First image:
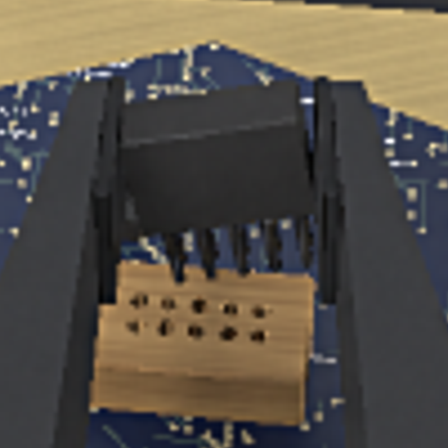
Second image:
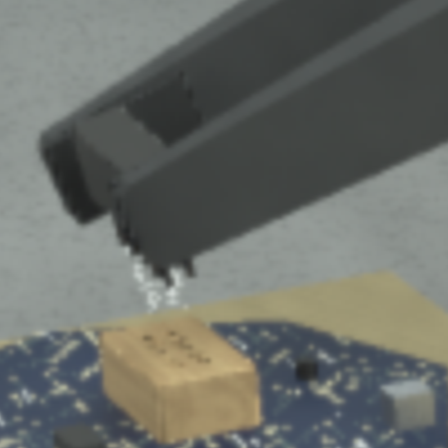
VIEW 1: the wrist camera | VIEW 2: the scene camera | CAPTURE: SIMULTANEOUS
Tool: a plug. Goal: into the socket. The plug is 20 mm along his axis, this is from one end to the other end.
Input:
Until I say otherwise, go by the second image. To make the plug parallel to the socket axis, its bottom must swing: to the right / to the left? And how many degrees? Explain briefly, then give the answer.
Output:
Bottom at (157, 259)
20 mm back along its center line: (124, 142)
If it were straight, that would be at (142, 124)
The difference has a component of 19.9 px to the left
At about 7.21 px/mm, that's 19.9 / 7.21 = 2.8 mm
Its rear end leans asin(2.8 / 20) = 8° that way, so its bottom points to the right
Answer: 8 deg left
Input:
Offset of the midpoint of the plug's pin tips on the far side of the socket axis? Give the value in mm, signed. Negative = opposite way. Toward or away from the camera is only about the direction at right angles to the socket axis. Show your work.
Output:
The second image: bottom at (157, 259), socket at (175, 348)
The first image: bottom at (244, 262), socket at (198, 318)
Let g be the gap along the axis, d the offset away from the second image's camera, and s the offset to the right in the second image
s ≈ -1.1 mm
In the second image it looks 12.9 mm out along the axis: 0.94 g + 0.33 d = 12.9
In the first image it looks 5.2 mm across the axis (right is positive): 0.9 d - 0.43 s = 5.2
Solving: g = 11.9 mm, d = 5.3 mm
Answer: +5.3
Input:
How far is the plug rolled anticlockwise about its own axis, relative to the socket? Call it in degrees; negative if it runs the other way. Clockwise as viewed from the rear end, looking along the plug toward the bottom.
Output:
+6
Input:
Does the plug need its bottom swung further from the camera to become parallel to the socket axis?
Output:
no
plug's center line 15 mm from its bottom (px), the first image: (217, 151)
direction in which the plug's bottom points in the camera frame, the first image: [0.19, 0.86, 0.47]
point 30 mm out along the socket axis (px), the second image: (153, 147)
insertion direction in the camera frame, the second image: [0.01, 0.89, 0.46]
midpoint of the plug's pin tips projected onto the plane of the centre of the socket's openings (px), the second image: (166, 337)
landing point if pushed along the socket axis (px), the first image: (244, 325)
